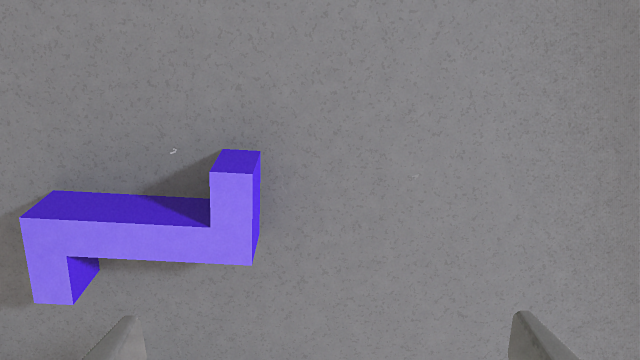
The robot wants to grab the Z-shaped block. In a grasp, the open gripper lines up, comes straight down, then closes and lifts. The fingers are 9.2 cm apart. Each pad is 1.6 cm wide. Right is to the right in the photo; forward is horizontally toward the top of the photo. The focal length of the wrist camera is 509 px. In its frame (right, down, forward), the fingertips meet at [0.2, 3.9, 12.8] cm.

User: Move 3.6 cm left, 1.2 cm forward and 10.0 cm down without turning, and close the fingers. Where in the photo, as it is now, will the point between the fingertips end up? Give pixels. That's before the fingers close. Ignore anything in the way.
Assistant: [239, 158]

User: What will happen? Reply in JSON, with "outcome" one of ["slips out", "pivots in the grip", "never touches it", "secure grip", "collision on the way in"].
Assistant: {"outcome": "secure grip"}

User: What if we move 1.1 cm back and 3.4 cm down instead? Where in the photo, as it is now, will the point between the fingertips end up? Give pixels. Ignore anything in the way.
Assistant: [325, 295]

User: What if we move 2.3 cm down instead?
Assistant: [325, 285]
